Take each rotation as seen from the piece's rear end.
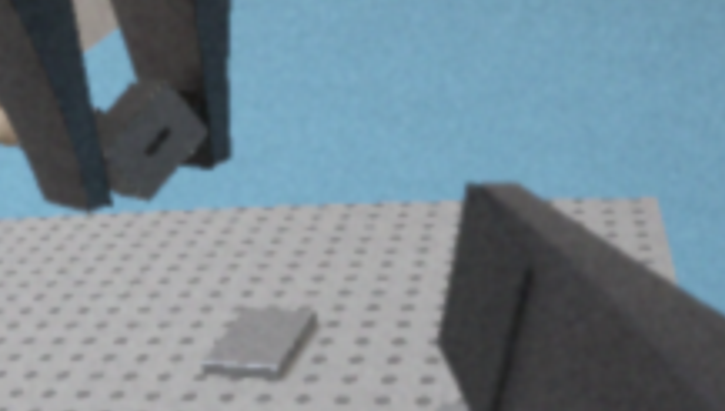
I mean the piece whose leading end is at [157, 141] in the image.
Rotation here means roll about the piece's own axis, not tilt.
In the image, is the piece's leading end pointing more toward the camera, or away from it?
Toward

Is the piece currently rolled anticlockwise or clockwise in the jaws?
Clockwise

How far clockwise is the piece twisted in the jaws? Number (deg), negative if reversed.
29
